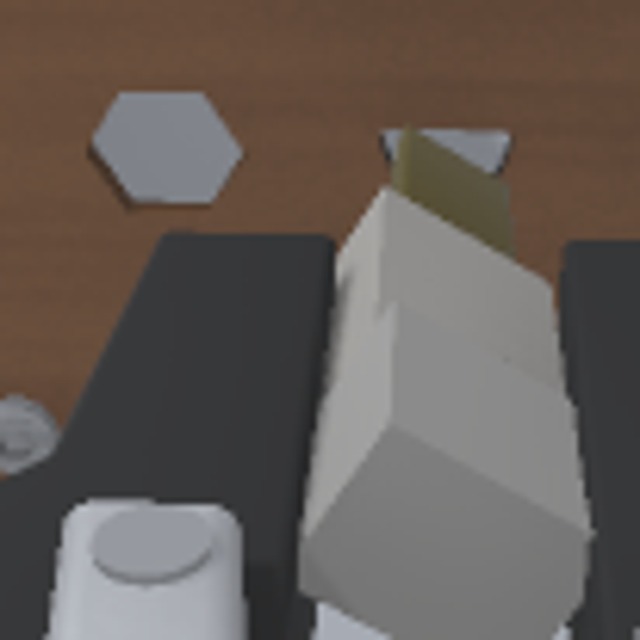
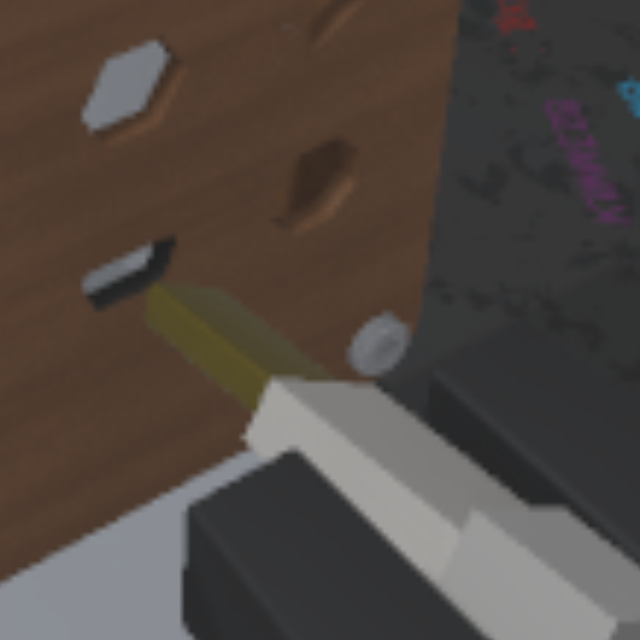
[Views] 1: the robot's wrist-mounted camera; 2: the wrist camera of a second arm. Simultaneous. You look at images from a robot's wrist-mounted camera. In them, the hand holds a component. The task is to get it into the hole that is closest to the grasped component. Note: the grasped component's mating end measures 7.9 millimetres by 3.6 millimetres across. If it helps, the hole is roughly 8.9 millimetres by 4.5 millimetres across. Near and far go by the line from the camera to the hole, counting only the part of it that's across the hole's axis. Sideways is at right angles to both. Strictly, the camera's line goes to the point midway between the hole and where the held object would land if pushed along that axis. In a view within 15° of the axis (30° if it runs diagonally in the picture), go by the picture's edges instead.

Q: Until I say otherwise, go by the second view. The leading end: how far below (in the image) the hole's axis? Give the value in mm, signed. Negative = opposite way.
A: -1.0

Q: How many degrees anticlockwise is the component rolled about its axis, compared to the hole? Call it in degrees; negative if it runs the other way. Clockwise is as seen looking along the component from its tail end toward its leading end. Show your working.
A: Across its leading end, its midline runs from (168, 325) to (187, 284)
Matched to the hole, that would run from (178, 322) to (177, 286)
So it's rolled about 32° clockwise
So: -32

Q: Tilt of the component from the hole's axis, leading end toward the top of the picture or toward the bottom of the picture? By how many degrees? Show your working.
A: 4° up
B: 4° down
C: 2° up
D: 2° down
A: Leading end at (177, 304)
30 mm back along its center line: (450, 526)
If it were straight, that would be at (442, 560)
The difference has a component of 30.1 px toward the top of the picture
At about 14.97 px/mm, that's 30.1 / 14.97 = 2.0 mm
Its tail end leans asin(2.0 / 30) = 4° that way, so its leading end points toward the bottom of the picture
So: B

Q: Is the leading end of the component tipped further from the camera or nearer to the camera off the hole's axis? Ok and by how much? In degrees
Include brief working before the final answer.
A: Leading end at (177, 304)
30 mm back along its center line: (450, 526)
If it were straight, that would be at (442, 560)
The difference has a component of 15.4 px nearer to the camera
At about 6.72 px/mm, that's 15.4 / 6.72 = 2.3 mm
Its tail end leans asin(2.3 / 30) = 4° that way, so its leading end points further from the camera
So: 4° further
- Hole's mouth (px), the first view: (446, 161)
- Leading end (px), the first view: (443, 175)
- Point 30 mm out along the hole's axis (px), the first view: (440, 402)
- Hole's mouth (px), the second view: (129, 275)
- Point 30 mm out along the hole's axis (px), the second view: (380, 520)
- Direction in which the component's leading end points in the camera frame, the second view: [-0.61, -0.42, 0.68]
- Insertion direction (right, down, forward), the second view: [-0.59, -0.50, 0.63]
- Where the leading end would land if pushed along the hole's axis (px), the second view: (128, 257)
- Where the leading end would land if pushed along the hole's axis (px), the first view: (444, 132)
